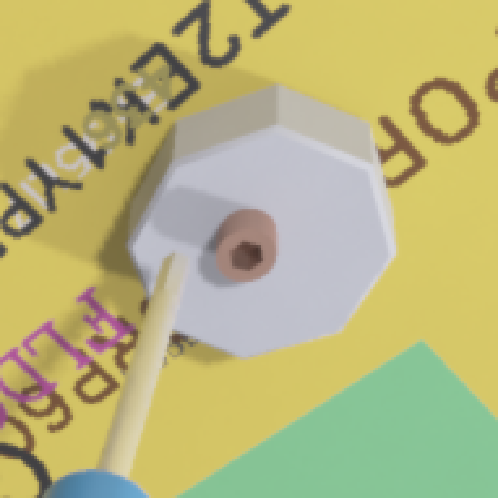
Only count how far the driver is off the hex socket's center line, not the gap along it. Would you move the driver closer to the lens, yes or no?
No
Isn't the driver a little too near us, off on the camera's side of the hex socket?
Yes
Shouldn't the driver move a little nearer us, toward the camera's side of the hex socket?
No
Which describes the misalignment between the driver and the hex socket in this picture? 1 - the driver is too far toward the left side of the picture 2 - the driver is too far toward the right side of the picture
1
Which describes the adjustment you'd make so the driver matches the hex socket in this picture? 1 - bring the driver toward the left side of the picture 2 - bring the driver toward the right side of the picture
2
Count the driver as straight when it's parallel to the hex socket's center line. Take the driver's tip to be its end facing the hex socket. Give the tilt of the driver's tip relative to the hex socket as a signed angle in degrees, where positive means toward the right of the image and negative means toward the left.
+7°
